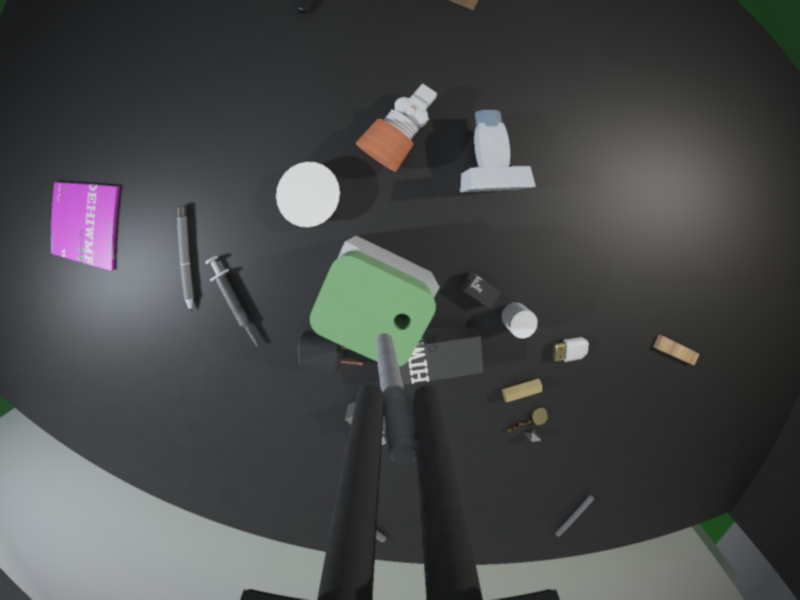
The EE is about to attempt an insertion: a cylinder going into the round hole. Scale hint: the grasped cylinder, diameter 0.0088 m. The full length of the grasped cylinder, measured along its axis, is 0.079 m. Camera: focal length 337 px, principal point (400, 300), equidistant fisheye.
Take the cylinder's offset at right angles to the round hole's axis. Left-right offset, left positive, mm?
9.3 mm
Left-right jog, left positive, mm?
-9.3 mm
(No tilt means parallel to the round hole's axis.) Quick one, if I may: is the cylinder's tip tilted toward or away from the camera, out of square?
Toward
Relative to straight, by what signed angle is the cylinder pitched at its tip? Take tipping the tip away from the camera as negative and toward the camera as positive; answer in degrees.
+5°
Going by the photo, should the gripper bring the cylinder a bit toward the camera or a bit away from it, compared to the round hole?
A bit toward the camera, 2.4 mm.
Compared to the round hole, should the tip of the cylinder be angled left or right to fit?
Right.
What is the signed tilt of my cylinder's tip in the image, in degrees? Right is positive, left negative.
-7°
